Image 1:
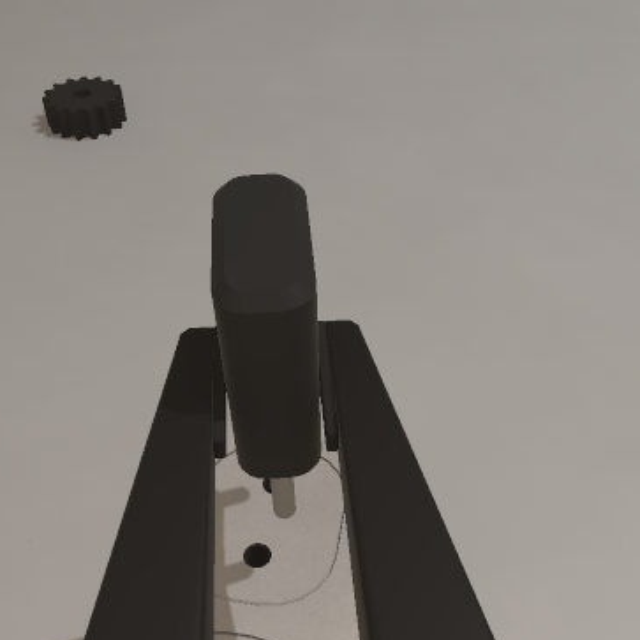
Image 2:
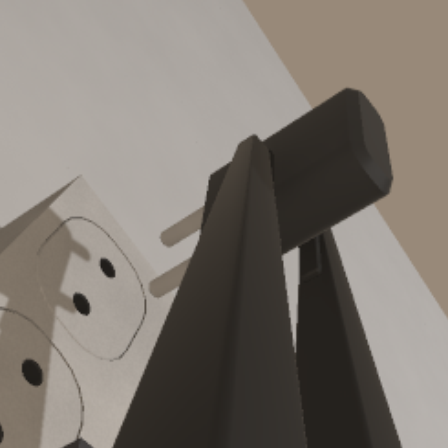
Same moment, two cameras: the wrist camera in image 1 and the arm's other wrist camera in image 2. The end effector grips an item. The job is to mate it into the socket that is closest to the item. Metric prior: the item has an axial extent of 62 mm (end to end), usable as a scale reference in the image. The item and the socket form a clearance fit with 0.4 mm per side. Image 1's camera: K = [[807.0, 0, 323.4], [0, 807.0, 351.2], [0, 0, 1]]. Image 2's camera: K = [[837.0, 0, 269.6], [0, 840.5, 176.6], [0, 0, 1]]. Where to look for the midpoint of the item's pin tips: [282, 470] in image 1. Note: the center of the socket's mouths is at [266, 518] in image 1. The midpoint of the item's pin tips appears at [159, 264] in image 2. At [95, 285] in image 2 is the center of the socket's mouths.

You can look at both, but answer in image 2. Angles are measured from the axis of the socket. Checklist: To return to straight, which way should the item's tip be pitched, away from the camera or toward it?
The tip should be pitched 3° toward the camera.
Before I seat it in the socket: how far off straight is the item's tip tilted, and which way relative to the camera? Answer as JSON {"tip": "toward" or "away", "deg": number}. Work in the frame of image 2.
{"tip": "away", "deg": 3}
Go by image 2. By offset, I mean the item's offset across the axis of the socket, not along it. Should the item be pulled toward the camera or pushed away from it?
pulled
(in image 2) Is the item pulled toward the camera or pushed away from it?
pushed
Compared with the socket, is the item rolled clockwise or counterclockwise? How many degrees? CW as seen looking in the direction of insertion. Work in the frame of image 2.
14 deg counterclockwise
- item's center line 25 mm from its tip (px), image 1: [275, 391]
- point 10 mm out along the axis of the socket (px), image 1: [264, 490]
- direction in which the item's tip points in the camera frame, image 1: [0.02, 0.69, 0.72]
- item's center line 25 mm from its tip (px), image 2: [240, 215]
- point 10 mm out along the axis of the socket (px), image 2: [125, 266]
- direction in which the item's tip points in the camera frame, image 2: [-0.80, 0.49, 0.35]
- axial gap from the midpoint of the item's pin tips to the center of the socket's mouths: 17.5 mm
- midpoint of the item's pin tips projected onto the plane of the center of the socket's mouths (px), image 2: [105, 297]
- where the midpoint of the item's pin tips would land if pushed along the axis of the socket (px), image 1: [284, 519]
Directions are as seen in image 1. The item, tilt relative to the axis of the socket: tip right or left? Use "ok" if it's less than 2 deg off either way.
ok
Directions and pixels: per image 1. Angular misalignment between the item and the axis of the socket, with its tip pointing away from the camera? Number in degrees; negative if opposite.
+2
